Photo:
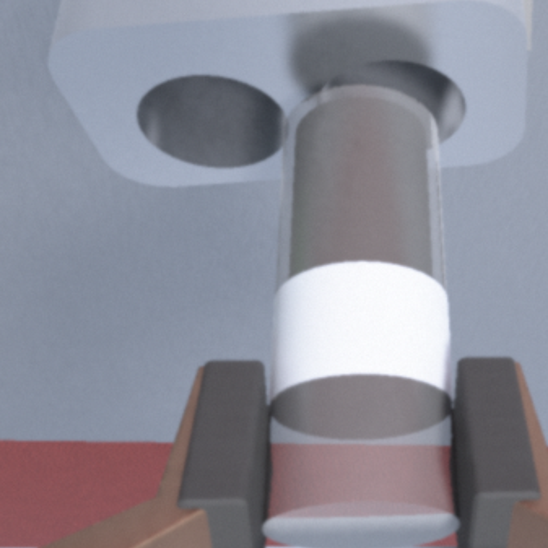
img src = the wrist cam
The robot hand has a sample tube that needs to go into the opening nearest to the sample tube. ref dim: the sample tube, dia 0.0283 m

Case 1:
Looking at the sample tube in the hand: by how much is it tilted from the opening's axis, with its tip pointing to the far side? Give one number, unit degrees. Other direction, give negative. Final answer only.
0

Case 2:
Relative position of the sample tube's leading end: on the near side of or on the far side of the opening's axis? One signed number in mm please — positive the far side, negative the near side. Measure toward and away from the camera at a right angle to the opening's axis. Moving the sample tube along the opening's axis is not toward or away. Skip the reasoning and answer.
-3.5

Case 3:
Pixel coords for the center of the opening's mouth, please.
(391, 111)

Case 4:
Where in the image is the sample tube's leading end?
(361, 131)

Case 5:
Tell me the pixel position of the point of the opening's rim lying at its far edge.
(390, 156)

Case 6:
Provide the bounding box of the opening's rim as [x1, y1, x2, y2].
[316, 60, 465, 156]

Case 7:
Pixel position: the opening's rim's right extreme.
(465, 111)

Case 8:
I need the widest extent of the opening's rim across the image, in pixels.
149 px

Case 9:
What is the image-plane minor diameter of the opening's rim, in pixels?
96 px

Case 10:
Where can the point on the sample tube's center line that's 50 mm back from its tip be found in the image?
(361, 384)

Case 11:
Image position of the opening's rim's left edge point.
(316, 111)

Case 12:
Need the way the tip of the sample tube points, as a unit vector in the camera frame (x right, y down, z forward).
[-0.04, -0.85, 0.52]

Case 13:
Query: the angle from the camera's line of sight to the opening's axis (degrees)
51°

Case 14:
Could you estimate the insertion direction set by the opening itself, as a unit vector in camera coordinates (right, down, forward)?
[-0.04, -0.85, 0.52]

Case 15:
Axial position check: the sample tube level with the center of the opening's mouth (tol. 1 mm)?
no

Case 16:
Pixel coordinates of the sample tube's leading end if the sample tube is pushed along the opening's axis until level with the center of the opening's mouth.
(361, 100)

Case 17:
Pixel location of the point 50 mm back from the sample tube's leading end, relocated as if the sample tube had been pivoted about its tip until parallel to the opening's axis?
(361, 384)

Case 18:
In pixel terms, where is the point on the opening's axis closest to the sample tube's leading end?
(392, 142)

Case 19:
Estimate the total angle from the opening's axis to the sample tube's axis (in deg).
0°
